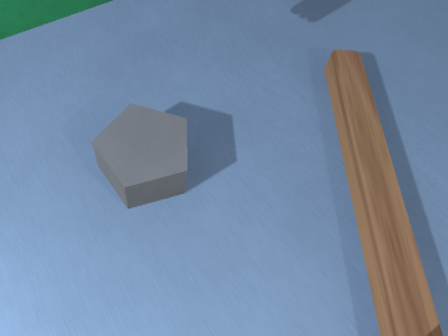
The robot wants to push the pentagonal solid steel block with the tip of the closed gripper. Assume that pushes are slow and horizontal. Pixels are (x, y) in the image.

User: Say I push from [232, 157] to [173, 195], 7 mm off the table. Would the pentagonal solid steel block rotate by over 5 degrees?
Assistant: Yes
